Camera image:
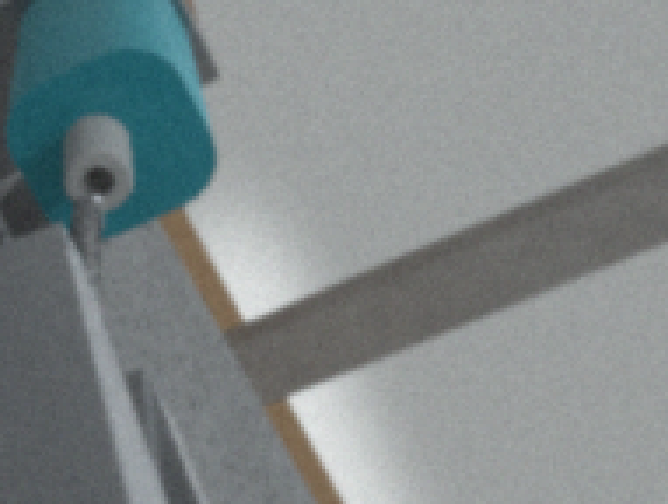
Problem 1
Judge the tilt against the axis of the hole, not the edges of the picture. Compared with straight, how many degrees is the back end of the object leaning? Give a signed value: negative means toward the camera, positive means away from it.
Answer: -7°

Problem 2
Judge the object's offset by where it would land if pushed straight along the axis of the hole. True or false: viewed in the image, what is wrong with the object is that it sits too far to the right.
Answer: False

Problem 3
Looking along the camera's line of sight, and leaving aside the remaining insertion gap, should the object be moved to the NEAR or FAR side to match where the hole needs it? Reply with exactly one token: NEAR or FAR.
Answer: FAR
